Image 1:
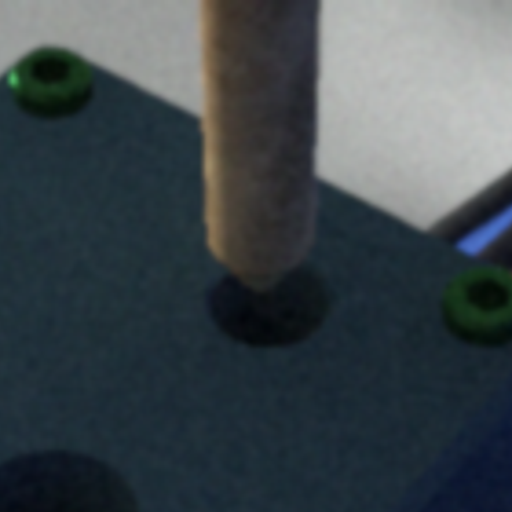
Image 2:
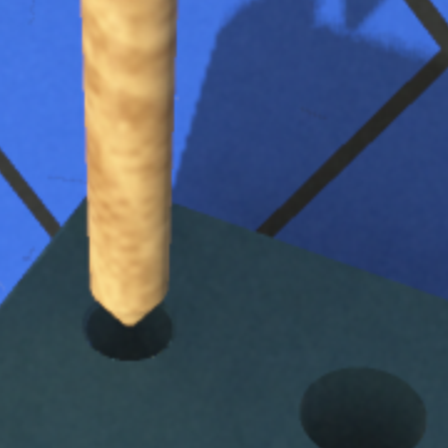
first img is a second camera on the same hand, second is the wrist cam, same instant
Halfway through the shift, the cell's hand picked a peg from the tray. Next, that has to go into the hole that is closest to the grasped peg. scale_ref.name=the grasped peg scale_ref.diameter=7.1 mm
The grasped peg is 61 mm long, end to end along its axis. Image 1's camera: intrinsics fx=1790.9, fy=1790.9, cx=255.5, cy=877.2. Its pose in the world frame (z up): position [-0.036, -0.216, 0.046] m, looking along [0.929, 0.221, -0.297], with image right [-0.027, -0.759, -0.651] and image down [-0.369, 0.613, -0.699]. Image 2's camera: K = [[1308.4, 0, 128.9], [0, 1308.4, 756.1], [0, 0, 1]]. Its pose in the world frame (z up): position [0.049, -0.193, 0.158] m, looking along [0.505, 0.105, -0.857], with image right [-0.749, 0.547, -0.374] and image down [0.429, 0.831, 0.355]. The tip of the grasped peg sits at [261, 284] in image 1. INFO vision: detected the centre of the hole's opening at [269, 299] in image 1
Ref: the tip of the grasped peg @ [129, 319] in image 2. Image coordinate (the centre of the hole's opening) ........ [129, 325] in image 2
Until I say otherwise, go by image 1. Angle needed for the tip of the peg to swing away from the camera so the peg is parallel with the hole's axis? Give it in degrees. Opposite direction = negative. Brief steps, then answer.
Tip at [261, 284]
20 mm back along its center line: [260, 25]
If it were straight, that would be at [262, 25]
The difference has a component of 0.3 px away from the camera
At about 11.21 px/mm, that's 0.3 / 11.21 = 0.0 mm
Its back end leans asin(0.0 / 20) = 0° that way
=> 0
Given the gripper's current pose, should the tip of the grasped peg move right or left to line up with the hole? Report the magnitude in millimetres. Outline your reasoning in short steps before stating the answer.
Tip at [261, 284], hole at [269, 299]
Gap along the axis ≈ 1.2 mm
Pushed straight in, it lands at [261, 298]
Its miss has a component of 7.5 px left
Scale that way ≈ 14.44 px/mm
Offset = 7.5 / 14.44 = 0.5 mm
=> right, 0.5 mm
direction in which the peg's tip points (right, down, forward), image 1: [0.01, 0.47, 0.88]
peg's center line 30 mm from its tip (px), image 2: [129, 11]
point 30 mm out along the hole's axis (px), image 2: [129, 21]
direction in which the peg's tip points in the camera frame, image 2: [0.00, 0.46, 0.89]
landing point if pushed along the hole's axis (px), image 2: [129, 329]
